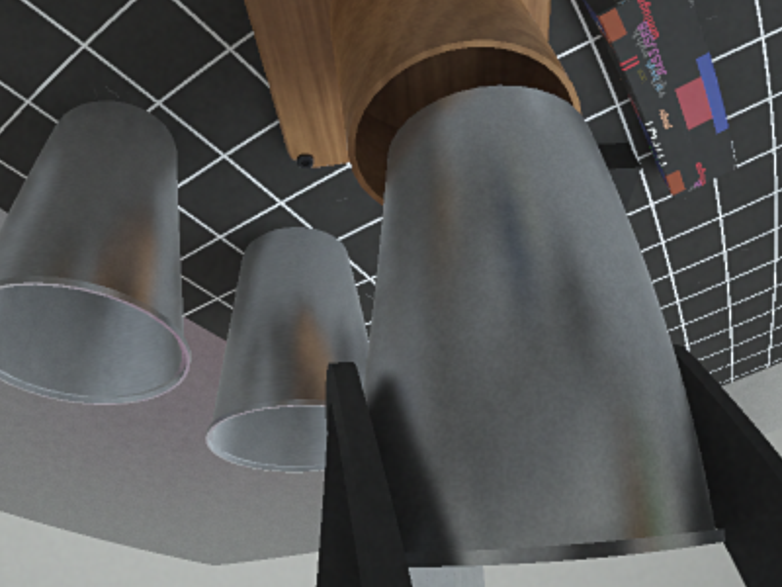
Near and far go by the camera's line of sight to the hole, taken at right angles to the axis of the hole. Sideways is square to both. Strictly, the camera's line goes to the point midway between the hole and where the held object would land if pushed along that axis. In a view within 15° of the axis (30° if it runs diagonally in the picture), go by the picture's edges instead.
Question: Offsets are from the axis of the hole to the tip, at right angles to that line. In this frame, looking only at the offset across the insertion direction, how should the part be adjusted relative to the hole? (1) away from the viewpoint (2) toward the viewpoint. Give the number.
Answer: 2
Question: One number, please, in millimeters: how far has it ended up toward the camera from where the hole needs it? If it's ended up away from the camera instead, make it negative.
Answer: -3 mm
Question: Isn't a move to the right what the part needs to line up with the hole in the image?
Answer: No
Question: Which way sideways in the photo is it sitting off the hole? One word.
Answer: right
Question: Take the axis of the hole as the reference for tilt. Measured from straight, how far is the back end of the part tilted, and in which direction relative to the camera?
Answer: 7°, away from the camera
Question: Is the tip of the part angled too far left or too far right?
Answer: Too far right
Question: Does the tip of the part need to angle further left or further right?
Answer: Further left
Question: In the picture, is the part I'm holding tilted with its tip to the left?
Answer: No
